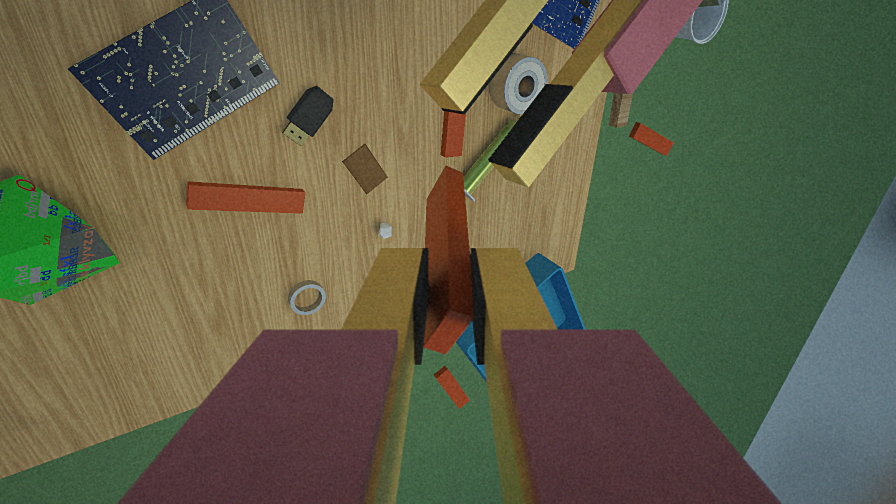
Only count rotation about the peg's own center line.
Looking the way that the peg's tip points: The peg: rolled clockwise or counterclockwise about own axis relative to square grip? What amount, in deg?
clockwise, 27.2°
